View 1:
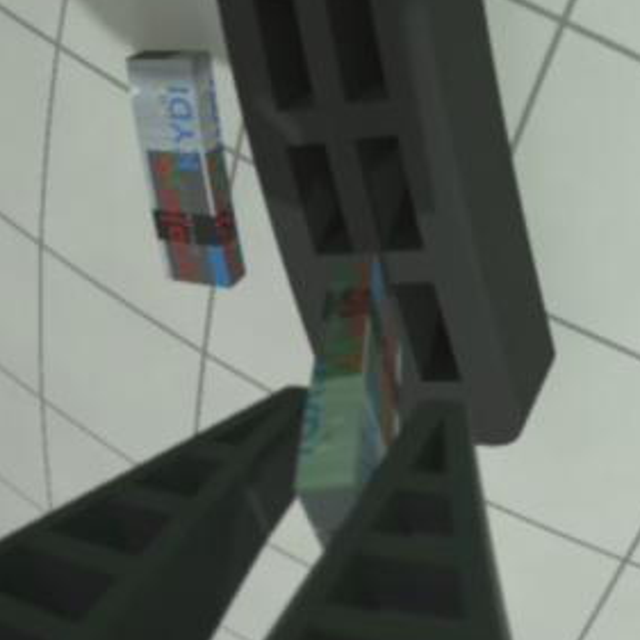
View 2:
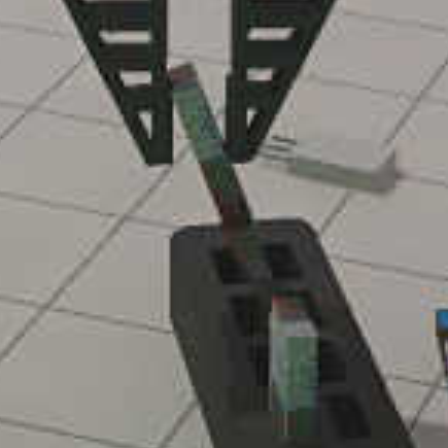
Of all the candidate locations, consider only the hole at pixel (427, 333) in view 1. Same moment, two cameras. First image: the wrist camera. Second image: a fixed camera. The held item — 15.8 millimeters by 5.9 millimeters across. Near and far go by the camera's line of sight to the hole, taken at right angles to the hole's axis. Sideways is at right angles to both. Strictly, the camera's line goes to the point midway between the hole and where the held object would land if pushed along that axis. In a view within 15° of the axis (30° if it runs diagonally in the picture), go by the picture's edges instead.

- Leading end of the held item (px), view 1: (367, 305)
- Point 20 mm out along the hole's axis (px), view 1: (373, 411)
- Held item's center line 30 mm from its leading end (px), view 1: (353, 459)
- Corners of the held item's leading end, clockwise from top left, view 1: (333, 256), (375, 251), (401, 349), (360, 355)
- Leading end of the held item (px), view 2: (249, 247)
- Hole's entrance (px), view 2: (230, 265)
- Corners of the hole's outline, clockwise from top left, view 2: (208, 249), (238, 246), (252, 282), (222, 285)
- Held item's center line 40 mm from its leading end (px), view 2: (185, 87)
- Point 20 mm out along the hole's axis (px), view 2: (231, 186)
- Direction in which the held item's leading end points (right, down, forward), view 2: [0.30, 0.86, 0.41]
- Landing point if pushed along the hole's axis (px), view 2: (248, 287)
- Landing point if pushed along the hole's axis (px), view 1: (396, 271)
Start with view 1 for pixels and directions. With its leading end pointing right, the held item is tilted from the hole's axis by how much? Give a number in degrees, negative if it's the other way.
-19
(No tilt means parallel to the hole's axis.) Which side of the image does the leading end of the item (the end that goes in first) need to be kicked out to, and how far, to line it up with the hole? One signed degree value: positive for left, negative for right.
-19°
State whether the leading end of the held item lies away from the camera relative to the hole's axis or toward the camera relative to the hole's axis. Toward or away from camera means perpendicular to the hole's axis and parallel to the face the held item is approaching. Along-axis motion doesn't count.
Toward
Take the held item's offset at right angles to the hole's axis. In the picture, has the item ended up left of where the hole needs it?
Yes
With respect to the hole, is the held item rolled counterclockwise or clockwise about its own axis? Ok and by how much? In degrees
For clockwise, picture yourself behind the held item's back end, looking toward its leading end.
Clockwise, 5 deg
